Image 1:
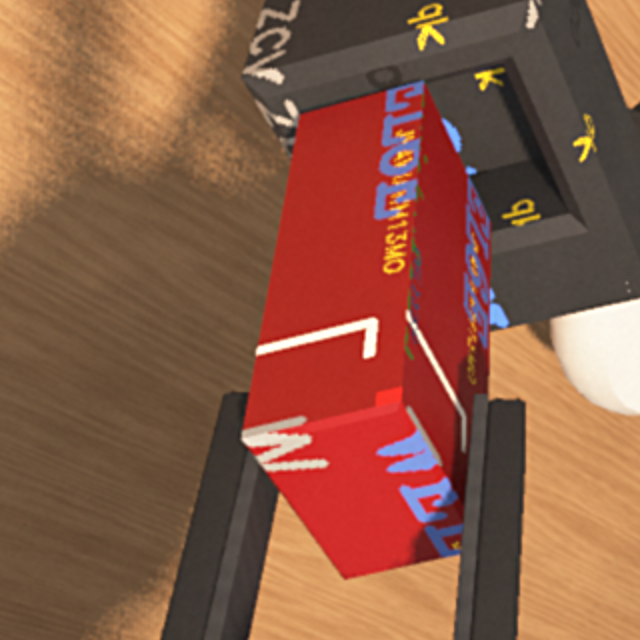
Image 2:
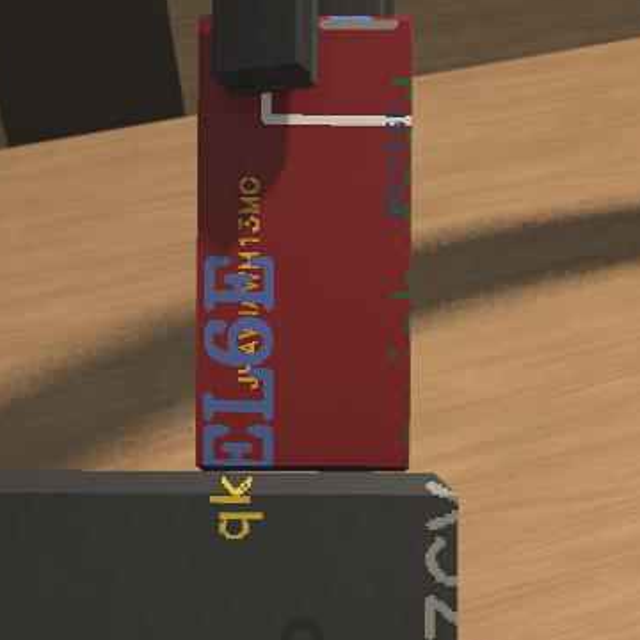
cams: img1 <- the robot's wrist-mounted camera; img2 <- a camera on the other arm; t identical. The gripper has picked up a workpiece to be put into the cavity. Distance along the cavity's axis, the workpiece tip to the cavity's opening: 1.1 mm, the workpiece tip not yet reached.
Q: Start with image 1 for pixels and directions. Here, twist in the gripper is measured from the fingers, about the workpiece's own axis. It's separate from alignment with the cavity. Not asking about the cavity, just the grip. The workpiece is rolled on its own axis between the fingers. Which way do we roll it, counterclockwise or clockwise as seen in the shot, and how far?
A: Clockwise, 18°

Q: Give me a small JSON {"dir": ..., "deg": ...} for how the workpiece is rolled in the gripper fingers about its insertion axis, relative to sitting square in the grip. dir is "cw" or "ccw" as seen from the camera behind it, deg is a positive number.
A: {"dir": "ccw", "deg": 18}

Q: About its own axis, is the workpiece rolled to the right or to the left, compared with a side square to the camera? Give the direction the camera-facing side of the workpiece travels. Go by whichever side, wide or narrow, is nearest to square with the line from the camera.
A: Left

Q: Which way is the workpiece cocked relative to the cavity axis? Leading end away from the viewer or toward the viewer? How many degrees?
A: 1 deg away
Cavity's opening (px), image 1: [472, 168]
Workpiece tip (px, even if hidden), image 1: [399, 167]
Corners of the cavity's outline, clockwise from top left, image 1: [367, 109], [502, 74], [569, 224], [445, 253]
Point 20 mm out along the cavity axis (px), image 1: [459, 284]
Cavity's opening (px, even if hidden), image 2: [269, 477]
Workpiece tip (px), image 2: [308, 471]
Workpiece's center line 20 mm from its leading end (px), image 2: [309, 297]
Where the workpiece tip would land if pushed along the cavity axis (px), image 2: [308, 481]
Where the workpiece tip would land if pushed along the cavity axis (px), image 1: [399, 161]

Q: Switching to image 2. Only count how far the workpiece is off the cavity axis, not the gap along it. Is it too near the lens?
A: No
